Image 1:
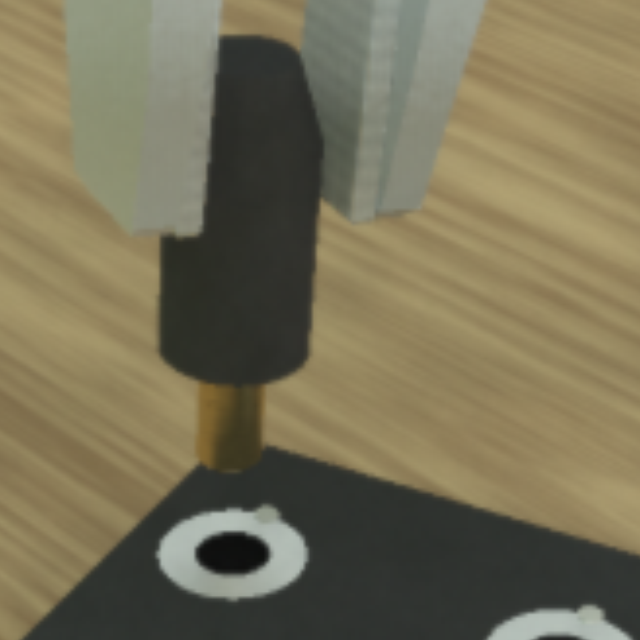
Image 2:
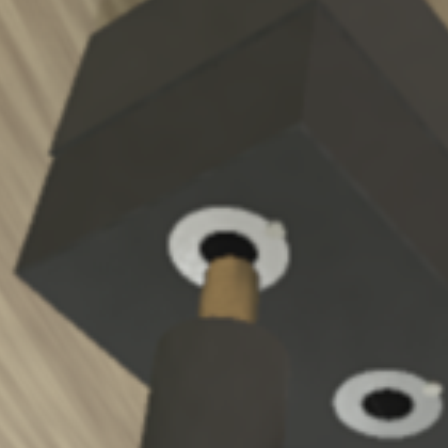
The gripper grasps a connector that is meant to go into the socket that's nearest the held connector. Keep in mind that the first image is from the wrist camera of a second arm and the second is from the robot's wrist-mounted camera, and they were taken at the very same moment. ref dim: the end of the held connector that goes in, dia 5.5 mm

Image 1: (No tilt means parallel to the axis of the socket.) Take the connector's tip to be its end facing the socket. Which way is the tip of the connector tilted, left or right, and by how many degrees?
Left, 2 degrees

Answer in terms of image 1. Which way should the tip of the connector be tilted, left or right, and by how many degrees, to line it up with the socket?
Right, 2 degrees

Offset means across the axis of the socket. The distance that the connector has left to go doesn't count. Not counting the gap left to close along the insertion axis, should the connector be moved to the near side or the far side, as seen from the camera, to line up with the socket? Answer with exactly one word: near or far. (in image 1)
near

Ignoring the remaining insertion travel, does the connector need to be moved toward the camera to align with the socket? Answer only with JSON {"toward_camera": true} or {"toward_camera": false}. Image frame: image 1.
{"toward_camera": true}

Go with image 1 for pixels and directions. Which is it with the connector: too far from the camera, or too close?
Too far from the camera, 4 mm.
